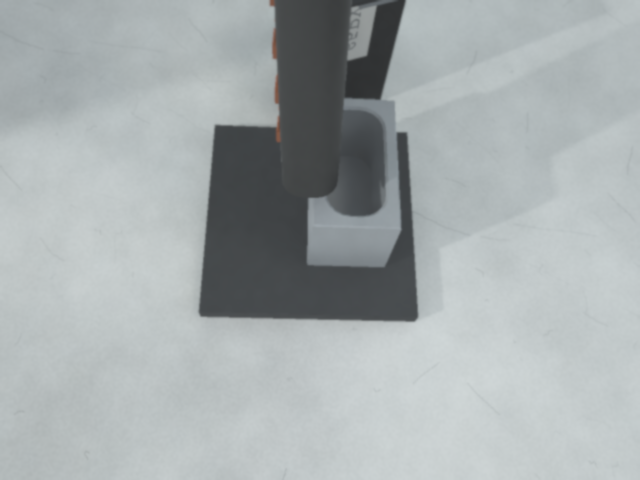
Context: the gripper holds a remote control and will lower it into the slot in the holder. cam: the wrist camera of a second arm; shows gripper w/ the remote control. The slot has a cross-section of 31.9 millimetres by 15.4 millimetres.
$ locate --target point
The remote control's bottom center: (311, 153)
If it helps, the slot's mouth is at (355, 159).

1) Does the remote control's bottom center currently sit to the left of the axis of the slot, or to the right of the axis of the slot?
Left
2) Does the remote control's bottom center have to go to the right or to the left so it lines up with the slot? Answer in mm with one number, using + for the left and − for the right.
-11.6
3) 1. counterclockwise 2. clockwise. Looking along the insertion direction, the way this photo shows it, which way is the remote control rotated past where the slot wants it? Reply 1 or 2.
2
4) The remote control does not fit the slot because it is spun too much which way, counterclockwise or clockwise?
clockwise
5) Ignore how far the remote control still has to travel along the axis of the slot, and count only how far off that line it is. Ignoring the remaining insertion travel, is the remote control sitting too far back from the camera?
No.
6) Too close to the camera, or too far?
Too close.
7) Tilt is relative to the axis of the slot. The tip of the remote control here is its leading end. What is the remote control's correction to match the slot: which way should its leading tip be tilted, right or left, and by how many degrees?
Left, 4 degrees
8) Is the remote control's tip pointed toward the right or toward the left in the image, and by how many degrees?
Toward the right, 4°
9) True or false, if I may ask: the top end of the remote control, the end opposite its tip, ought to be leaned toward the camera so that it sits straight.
True
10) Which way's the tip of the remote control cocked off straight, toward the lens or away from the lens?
Toward
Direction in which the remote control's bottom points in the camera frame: [-0.02, 0.53, 0.85]
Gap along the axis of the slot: 2.9 mm
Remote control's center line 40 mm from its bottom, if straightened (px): (321, 46)
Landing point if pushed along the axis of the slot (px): (310, 159)
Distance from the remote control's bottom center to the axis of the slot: 11.7 mm
